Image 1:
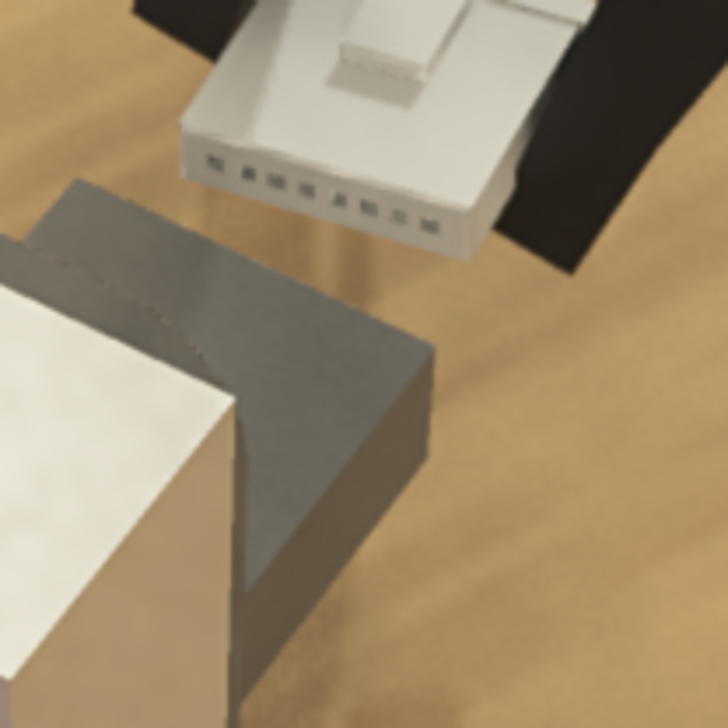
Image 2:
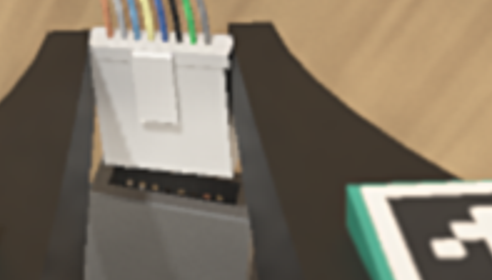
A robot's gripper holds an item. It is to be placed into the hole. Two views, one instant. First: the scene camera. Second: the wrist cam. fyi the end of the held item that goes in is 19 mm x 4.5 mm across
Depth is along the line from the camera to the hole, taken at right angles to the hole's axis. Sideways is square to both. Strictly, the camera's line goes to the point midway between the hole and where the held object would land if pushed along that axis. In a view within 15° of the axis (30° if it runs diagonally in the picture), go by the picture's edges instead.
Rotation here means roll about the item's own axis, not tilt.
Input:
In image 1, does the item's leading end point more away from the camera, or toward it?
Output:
toward
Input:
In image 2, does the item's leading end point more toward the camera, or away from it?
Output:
away
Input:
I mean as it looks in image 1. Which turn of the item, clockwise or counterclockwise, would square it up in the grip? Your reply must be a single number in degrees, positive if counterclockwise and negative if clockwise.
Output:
-18
